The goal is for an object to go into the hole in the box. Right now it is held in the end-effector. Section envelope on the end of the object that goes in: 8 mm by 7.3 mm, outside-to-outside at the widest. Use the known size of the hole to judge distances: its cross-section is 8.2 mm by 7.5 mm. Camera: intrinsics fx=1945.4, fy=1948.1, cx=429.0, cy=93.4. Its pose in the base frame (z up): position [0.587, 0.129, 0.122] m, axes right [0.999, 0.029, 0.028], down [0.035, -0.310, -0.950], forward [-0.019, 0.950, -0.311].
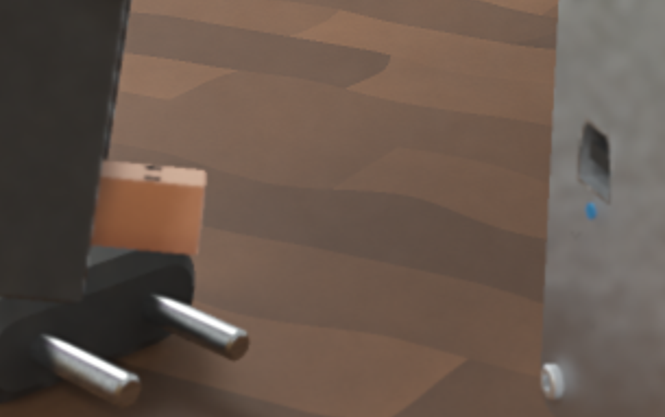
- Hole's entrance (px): [595, 159]
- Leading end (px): [202, 210]
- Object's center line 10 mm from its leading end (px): [109, 201]
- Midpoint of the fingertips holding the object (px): [15, 254]
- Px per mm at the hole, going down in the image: 8.5
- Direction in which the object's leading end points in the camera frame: [0.99, 0.10, 0.13]
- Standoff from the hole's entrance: 48.2 mm
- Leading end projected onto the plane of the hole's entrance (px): [605, 166]
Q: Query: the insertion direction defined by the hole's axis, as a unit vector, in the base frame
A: [0.93, 0.38, 0.00]
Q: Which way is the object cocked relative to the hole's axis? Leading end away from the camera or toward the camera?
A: Toward
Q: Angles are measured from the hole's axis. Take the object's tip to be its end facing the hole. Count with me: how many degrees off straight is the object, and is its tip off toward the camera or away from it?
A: 12 degrees, toward the camera.
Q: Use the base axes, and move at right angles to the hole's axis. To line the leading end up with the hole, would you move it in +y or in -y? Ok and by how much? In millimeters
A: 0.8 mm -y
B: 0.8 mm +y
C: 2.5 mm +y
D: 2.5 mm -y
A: C
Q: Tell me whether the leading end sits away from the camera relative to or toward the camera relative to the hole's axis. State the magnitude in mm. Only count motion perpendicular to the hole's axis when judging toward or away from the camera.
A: 2.5 mm toward
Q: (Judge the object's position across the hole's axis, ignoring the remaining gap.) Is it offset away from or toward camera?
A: Toward
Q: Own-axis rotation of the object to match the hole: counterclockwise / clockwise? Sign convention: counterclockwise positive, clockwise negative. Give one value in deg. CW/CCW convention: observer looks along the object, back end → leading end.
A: -2
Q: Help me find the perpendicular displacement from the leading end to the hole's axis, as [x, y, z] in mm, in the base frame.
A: [-1.0, 2.5, 0.0]
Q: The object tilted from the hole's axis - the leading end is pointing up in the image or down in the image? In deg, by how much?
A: 12° down
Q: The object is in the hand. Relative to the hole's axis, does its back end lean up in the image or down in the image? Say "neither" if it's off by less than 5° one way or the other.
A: Up
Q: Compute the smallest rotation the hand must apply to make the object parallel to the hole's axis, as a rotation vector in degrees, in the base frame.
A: [2, -6, 16]
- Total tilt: 17°
